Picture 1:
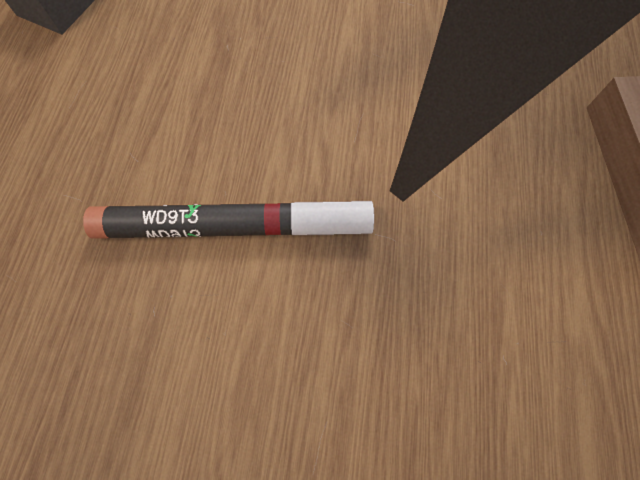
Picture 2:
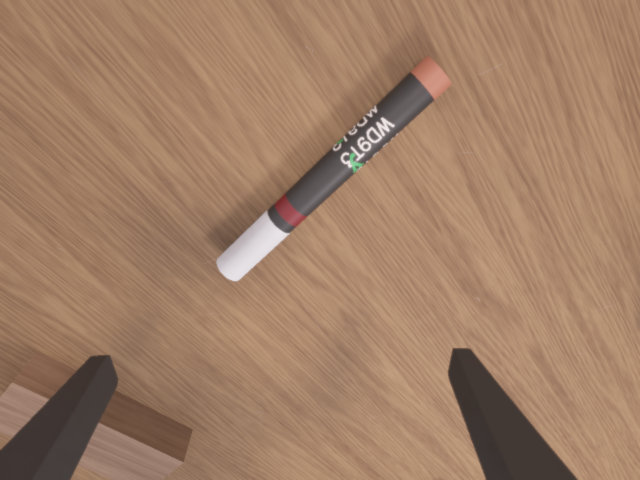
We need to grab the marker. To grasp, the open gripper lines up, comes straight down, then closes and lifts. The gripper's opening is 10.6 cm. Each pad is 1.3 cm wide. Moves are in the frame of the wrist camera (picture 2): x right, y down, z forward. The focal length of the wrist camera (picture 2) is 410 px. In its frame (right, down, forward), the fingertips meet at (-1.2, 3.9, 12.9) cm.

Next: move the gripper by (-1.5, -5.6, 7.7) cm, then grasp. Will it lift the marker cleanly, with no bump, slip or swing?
Yes.

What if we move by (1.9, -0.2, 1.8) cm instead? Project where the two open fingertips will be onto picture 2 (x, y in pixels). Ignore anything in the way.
(193, 347) and (488, 341)

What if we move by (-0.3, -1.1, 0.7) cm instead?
(114, 326) and (434, 320)
